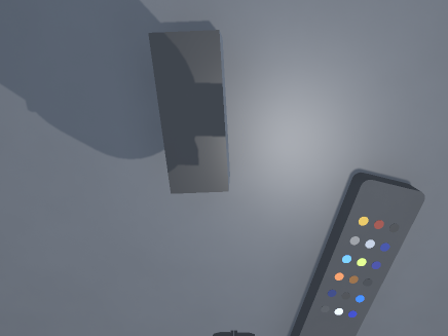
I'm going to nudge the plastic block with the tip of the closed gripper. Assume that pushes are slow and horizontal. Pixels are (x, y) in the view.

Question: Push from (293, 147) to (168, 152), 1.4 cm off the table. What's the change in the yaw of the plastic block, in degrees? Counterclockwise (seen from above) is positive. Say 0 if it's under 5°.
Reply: -52
